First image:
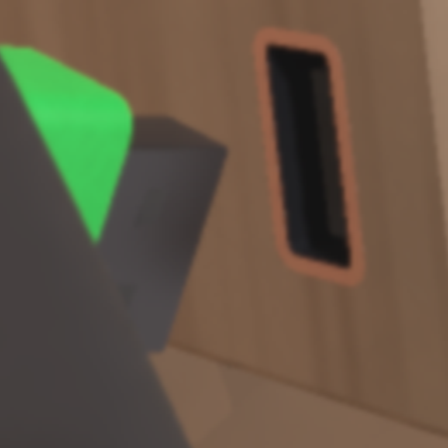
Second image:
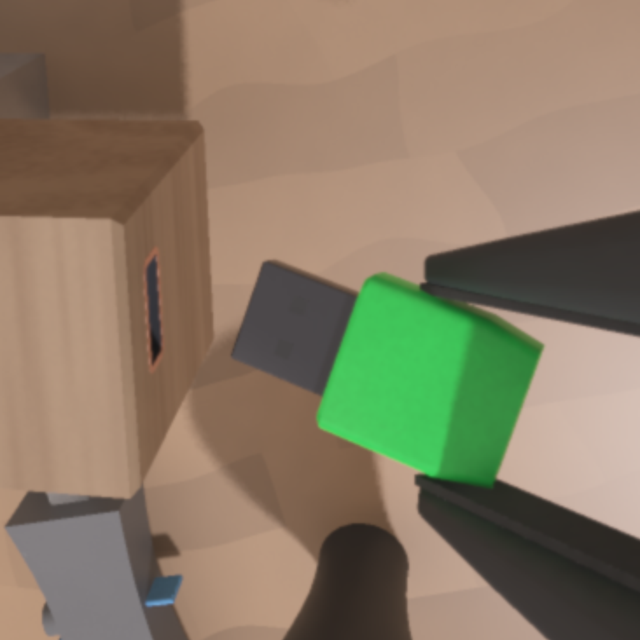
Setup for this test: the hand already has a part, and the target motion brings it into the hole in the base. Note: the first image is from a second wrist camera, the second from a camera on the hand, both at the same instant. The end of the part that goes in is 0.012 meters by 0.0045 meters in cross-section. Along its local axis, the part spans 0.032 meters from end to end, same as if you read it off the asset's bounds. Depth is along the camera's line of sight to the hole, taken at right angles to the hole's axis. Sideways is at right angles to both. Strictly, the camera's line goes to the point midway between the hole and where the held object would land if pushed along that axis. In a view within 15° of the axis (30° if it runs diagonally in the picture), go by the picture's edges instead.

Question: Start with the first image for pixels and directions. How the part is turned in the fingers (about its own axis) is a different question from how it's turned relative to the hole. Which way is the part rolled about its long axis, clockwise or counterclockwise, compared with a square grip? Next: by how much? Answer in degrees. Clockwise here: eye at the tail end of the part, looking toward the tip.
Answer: Clockwise, 1°
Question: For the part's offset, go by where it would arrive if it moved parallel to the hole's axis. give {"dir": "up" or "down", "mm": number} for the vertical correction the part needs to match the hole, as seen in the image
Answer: {"dir": "up", "mm": 1.6}
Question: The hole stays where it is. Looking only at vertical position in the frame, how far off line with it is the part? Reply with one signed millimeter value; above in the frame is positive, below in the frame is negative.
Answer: -1.6 mm
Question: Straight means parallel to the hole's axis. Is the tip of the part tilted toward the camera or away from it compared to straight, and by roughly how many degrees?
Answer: Away from the camera, 17°
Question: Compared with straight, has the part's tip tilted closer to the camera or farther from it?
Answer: Farther from the camera.
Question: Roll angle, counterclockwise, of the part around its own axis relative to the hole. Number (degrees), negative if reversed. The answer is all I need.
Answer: -17
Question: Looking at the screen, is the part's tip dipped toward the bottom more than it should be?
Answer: Yes
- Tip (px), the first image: (167, 233)
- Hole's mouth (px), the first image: (308, 154)
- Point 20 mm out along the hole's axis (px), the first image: (39, 242)
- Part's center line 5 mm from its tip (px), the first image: (111, 235)
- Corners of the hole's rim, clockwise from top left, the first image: (263, 41), (329, 52), (354, 271), (288, 254)
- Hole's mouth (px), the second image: (153, 309)
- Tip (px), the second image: (251, 307)
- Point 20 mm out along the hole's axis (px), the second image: (321, 317)
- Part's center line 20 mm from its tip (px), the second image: (414, 373)
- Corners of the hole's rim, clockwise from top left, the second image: (156, 252), (162, 349), (151, 367), (145, 268)
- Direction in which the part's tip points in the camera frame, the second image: [-0.89, -0.32, 0.32]
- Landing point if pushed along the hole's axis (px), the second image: (150, 303)
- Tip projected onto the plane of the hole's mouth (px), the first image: (324, 180)
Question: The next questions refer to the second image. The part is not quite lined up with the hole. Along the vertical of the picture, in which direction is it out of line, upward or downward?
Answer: Upward
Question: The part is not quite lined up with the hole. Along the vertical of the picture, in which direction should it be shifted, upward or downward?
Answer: Downward
